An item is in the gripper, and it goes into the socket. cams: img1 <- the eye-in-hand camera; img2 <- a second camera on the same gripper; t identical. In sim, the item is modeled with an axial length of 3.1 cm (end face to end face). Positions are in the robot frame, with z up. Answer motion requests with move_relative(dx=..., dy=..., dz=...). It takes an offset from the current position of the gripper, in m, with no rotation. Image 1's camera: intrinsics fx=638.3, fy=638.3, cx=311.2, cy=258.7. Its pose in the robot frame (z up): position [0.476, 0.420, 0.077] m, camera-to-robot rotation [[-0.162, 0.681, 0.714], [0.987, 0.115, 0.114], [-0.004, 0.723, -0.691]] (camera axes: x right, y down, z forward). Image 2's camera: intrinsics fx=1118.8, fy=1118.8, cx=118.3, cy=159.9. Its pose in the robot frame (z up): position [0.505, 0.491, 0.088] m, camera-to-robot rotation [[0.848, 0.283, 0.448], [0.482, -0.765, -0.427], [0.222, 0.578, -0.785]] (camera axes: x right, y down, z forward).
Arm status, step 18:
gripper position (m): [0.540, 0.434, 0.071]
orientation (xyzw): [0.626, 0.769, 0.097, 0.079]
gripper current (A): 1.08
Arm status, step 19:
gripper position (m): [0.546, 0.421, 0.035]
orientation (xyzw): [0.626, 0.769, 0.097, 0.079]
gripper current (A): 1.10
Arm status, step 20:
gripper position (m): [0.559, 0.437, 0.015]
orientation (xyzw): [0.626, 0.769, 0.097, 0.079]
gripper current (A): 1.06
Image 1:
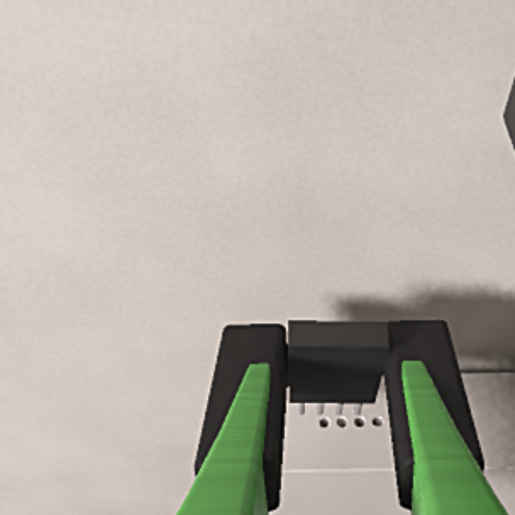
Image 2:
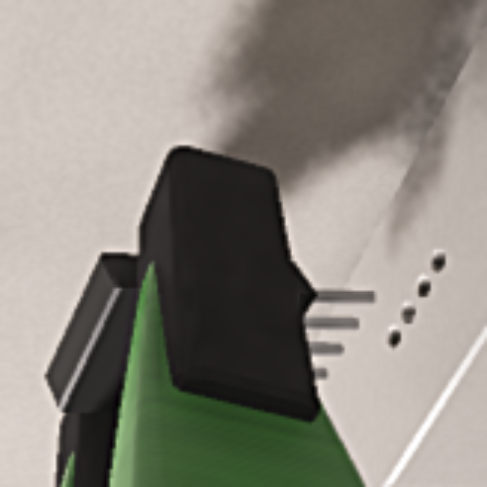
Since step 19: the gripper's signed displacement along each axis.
[0.013, 0.016, -0.020]
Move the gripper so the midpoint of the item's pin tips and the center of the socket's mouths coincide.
move_relative(dx=0.006, dy=0.005, dz=-0.002)
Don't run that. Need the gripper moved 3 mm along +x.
move_relative(dx=0.003, dy=0.000, dz=0.000)
